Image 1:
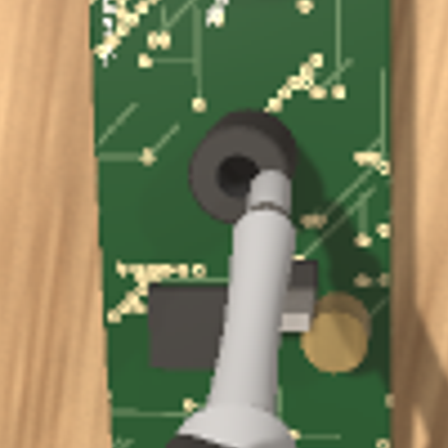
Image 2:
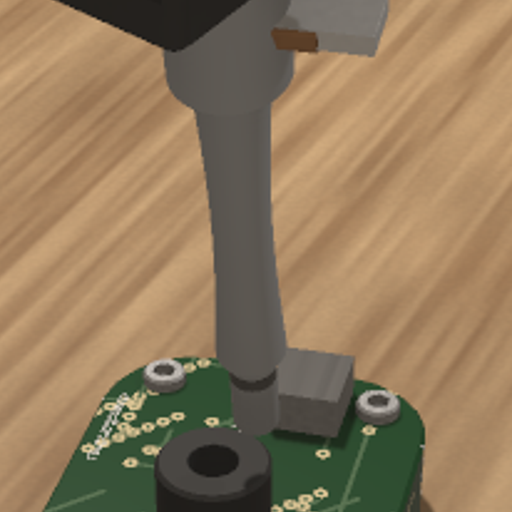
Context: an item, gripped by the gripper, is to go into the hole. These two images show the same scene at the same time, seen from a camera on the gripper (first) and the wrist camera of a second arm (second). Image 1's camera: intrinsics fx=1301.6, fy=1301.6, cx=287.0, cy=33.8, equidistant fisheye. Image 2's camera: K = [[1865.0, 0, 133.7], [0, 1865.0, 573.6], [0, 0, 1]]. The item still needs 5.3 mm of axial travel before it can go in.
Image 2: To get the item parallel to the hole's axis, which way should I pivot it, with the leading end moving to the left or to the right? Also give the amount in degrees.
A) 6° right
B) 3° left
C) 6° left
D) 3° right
B
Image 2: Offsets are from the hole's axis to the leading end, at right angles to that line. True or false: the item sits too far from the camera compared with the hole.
False
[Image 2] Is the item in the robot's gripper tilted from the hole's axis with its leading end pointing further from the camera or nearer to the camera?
Further
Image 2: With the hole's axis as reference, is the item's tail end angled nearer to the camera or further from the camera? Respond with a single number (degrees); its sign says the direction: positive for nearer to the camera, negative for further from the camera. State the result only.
16
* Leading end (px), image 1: [271, 187]
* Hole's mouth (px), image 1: [238, 177]
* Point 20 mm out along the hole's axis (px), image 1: [210, 228]
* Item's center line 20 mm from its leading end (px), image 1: [256, 302]
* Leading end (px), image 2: [256, 418]
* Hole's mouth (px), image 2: [213, 460]
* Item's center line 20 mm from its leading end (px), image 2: [244, 261]
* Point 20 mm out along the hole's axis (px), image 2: [209, 268]
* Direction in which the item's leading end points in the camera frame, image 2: [0.10, 0.54, 0.84]
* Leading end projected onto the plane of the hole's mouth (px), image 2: [256, 466]
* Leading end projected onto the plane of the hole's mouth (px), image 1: [276, 175]
